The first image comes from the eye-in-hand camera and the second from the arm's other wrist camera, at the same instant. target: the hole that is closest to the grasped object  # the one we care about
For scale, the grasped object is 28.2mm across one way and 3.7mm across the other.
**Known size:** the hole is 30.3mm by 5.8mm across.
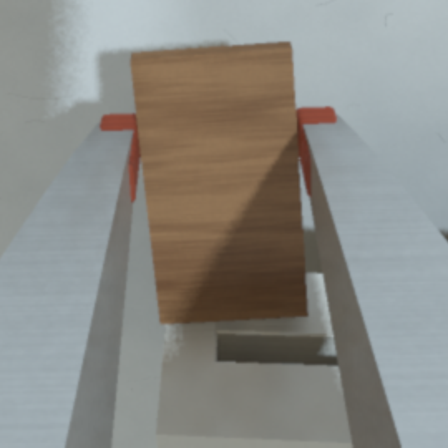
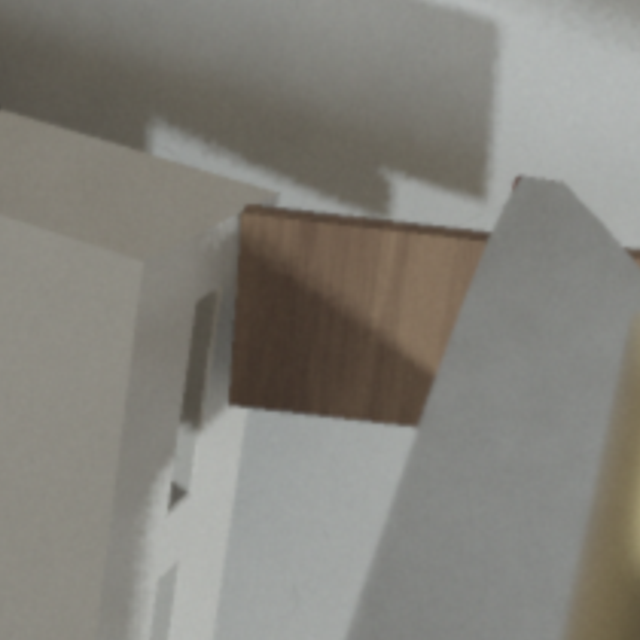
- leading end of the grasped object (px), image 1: (233, 315)
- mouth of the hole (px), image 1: (298, 348)
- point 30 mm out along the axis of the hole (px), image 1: (301, 247)
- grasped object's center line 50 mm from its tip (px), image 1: (212, 75)
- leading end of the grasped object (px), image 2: (236, 306)
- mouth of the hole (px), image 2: (194, 401)
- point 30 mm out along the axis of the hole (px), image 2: (402, 476)
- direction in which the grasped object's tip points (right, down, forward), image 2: [-0.99, -0.12, 0.00]
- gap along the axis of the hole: 1.2 mm
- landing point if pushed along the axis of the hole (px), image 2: (228, 303)
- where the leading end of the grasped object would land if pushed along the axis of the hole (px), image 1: (233, 318)
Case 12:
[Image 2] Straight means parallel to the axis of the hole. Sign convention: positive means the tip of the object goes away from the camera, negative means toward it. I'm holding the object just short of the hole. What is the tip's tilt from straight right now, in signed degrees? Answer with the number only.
-15
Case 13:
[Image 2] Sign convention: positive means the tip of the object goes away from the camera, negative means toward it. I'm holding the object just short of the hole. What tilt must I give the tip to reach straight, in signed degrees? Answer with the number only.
15
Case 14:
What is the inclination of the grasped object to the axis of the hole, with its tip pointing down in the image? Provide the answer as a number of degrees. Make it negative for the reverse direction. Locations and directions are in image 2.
12
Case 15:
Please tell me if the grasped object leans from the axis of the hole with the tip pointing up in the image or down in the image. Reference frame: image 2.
down
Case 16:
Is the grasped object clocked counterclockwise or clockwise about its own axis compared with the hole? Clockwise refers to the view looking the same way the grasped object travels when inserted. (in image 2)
counterclockwise
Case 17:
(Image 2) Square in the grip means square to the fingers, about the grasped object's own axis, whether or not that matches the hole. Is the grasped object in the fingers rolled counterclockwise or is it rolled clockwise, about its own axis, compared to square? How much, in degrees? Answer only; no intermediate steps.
0°
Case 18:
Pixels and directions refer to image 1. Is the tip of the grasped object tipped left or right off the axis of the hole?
right
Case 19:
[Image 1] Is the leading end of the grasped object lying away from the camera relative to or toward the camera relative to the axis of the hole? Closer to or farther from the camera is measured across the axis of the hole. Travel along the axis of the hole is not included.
away
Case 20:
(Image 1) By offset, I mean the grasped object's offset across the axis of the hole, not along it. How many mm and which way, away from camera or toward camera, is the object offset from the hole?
5.7 mm away from the camera.
